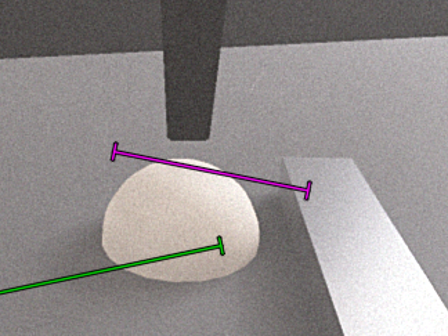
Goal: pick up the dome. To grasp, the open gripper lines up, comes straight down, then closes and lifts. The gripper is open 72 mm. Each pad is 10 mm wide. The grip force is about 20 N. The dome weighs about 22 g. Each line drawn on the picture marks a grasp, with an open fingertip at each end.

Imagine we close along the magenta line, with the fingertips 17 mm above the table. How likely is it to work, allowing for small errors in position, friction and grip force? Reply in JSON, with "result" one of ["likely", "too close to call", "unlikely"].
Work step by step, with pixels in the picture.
Open fingertips: [114, 151] and [308, 190]
Way in: clear.
The fingers overlap it by 5 mm from their tips.
They meet a corner or a slope.
That's too steep for friction to hold.
Answer: {"result": "unlikely"}
